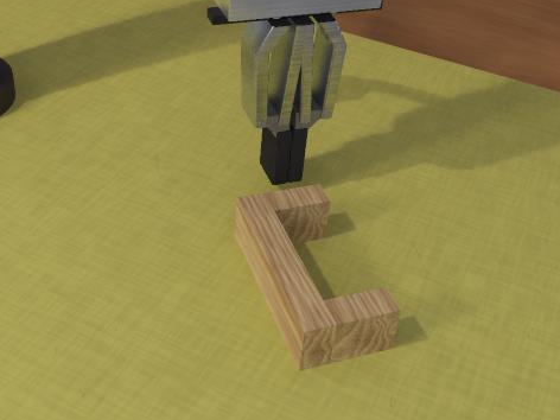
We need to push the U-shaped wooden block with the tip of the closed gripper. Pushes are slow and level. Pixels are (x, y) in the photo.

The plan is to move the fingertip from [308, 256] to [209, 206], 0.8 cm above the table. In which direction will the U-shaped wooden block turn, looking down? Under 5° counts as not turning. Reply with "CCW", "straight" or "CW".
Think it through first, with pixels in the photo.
In the photo, it goes mostly left.
The center of mass is at [298, 271]. Projected to the push's height, it's at [296, 280].
The push's line passes above the center of mass.
Pushing left, above the center of mass, turns it counterclockwise.
Answer: CCW
